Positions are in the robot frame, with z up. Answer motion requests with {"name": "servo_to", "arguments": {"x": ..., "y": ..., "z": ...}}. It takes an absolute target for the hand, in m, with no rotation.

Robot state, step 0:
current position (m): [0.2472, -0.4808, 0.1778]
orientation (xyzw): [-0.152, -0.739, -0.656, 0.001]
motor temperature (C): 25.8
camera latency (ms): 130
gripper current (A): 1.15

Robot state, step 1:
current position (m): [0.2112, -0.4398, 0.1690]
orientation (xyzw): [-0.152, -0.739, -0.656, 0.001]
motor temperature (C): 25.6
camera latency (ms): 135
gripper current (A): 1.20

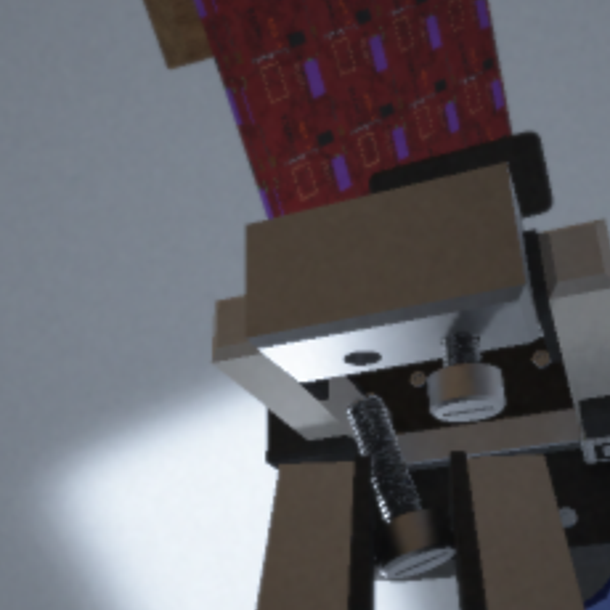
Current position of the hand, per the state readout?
[0.2112, -0.4398, 0.1690]
